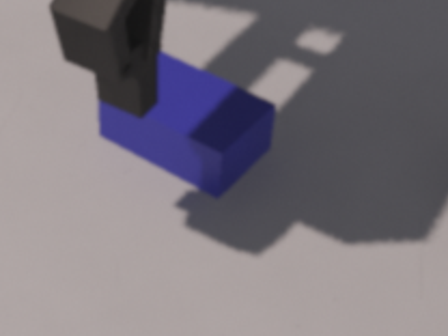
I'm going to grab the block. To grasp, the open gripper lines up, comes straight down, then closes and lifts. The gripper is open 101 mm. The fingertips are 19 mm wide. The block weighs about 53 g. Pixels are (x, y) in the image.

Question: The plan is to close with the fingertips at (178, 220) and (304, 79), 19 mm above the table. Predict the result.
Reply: It's held firmly, and lifts cleanly.
